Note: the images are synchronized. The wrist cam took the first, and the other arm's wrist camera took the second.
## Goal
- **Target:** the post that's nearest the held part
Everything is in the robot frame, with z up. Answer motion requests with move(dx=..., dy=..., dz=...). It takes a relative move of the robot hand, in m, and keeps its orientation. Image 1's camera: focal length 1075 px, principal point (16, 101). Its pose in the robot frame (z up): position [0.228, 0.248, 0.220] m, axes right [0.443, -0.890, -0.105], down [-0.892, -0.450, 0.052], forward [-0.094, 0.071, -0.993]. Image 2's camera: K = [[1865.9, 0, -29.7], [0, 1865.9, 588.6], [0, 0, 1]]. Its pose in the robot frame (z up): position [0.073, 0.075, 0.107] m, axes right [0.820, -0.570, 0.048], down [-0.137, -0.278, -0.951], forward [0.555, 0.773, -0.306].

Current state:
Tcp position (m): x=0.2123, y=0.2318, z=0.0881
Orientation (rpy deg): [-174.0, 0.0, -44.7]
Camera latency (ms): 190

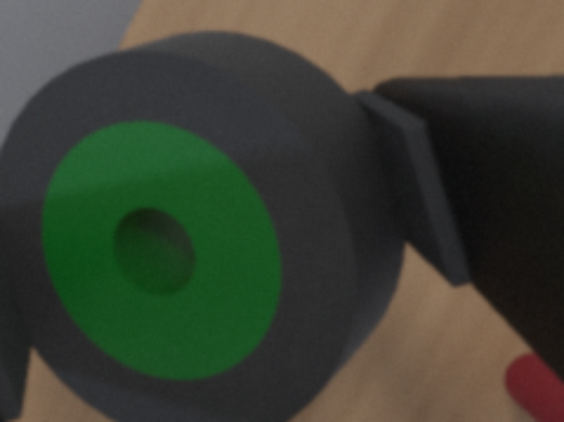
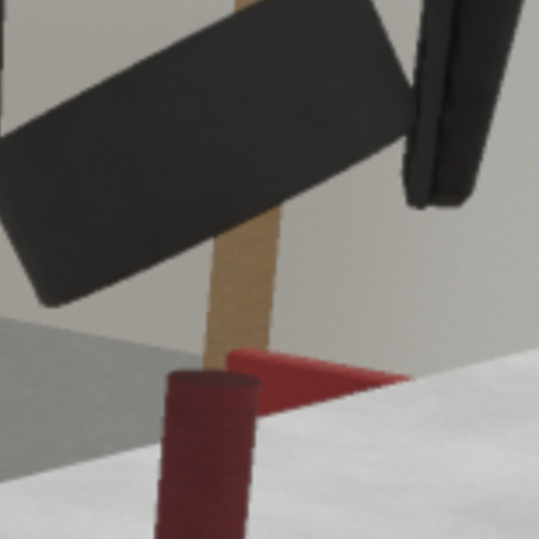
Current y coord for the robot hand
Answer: 0.2318

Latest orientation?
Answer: [-174.0, 0.0, -44.7]

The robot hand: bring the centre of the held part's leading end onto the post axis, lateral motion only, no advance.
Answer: move(dx=-0.0080, dy=-0.0083, dz=0.0000)
